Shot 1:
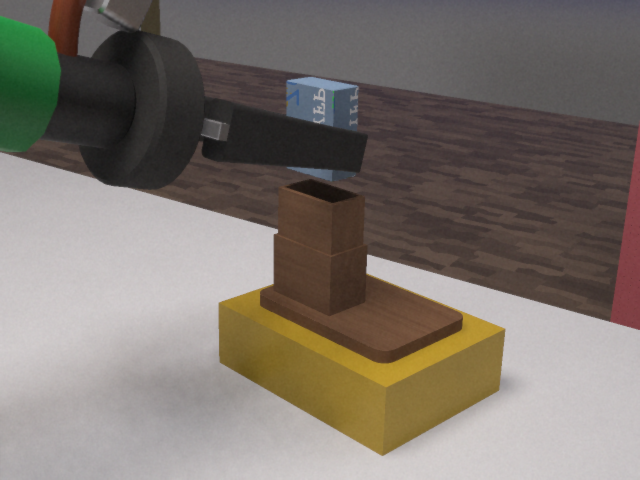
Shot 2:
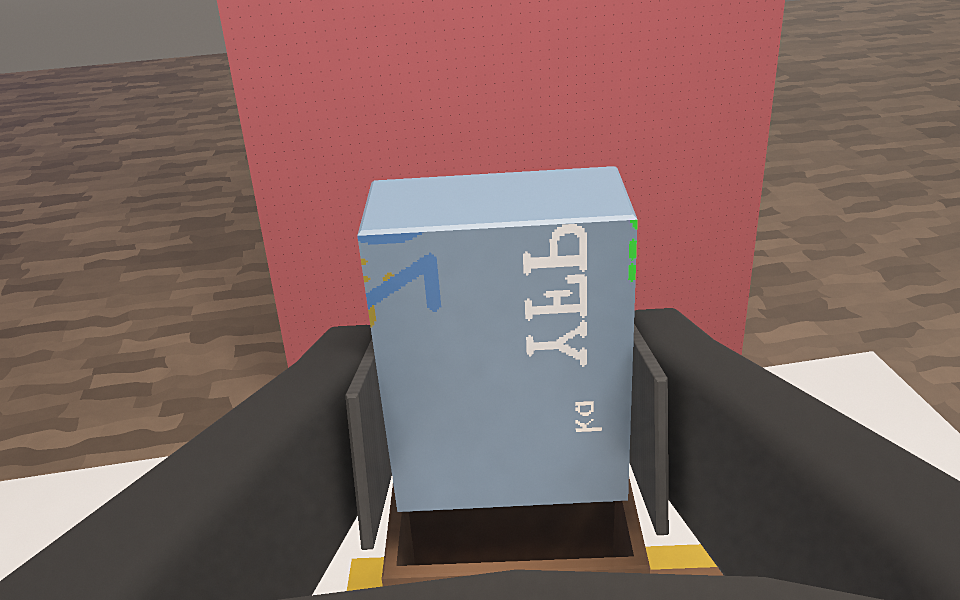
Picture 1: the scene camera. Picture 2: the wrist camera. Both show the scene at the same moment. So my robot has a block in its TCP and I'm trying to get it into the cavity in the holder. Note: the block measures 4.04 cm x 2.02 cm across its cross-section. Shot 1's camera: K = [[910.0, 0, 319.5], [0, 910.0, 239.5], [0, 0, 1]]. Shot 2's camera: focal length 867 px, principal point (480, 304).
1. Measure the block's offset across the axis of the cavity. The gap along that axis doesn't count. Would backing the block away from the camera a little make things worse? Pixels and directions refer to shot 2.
No
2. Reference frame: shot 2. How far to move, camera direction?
0.8 mm away from the camera.
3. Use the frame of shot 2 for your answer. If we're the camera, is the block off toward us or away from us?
toward us
